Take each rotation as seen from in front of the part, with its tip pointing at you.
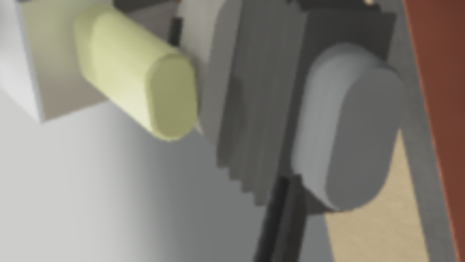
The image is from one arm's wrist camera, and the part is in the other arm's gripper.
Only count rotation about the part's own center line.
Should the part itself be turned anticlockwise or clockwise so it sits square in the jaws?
anticlockwise
